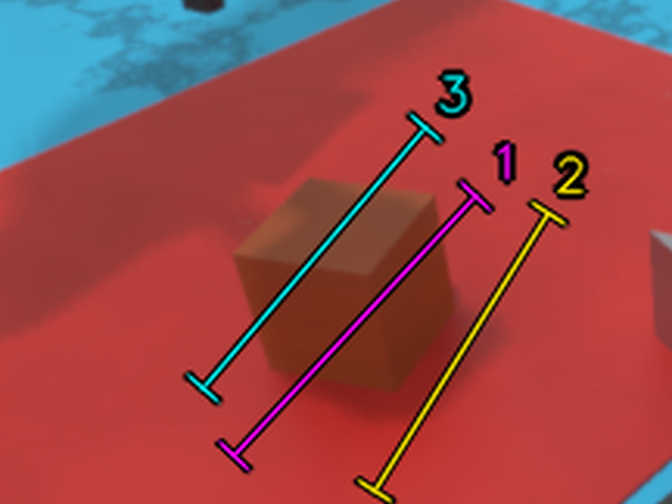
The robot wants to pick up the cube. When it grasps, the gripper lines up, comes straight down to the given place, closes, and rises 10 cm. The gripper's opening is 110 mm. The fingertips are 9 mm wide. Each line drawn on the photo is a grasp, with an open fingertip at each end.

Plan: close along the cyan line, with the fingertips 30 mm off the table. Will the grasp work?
Yes.
